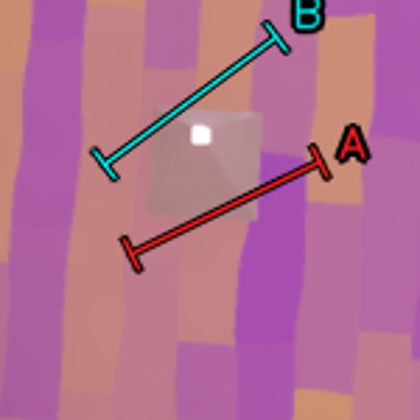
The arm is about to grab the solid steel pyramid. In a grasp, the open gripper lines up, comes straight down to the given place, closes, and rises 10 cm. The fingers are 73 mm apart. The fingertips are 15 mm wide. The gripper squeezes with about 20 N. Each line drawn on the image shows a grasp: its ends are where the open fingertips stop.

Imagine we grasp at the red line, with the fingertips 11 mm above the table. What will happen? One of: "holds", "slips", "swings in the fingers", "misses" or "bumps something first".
slips
